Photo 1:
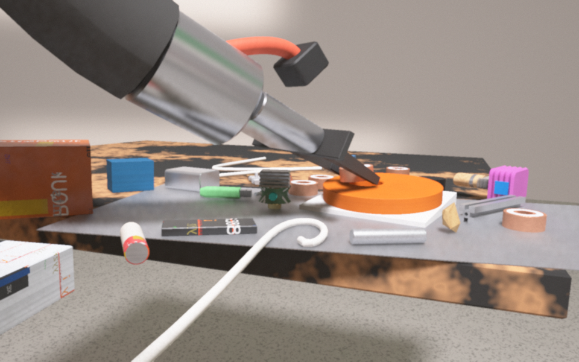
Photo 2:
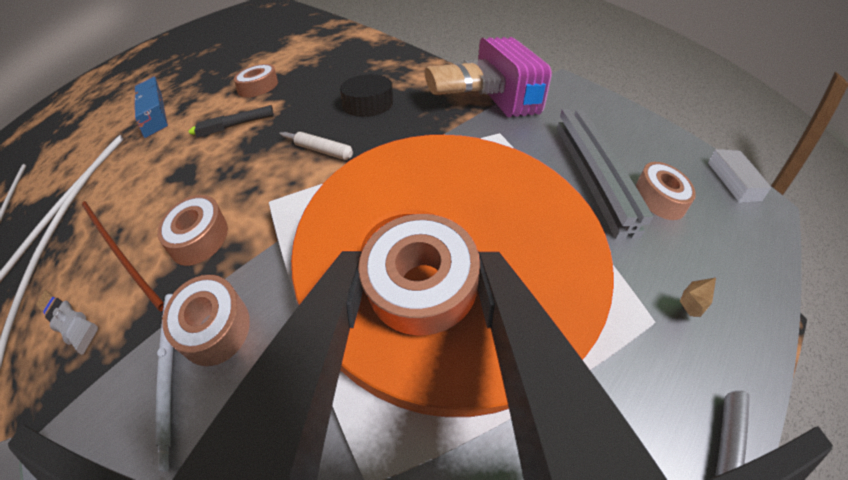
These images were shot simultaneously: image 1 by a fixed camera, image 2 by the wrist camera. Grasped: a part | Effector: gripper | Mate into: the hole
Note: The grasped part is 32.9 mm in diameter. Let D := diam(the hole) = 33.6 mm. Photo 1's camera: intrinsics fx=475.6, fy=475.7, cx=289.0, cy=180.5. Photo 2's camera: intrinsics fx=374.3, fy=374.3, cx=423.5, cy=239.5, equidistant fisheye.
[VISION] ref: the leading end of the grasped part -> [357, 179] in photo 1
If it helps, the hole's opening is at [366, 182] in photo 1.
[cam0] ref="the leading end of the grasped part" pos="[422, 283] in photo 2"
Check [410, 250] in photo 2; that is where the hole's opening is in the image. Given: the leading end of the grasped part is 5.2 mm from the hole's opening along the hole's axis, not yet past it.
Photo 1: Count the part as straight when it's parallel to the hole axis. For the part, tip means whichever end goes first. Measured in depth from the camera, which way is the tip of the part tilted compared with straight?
Toward the camera
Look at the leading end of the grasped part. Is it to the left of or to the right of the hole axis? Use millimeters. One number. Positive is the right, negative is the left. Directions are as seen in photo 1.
-9
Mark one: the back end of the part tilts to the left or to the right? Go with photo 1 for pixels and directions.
left
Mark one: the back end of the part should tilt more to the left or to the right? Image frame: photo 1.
right
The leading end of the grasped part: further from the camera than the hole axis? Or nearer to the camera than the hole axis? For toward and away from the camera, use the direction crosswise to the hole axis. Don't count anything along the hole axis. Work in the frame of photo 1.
nearer
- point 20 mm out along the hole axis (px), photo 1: [366, 162]
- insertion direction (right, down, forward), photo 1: [0.01, 0.98, 0.21]
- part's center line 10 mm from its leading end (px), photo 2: [419, 266]
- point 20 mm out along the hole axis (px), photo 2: [411, 210]
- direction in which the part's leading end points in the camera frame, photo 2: [0.08, 0.57, 0.82]
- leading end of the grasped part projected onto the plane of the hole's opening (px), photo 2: [421, 291]
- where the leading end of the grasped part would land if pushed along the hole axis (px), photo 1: [356, 184]
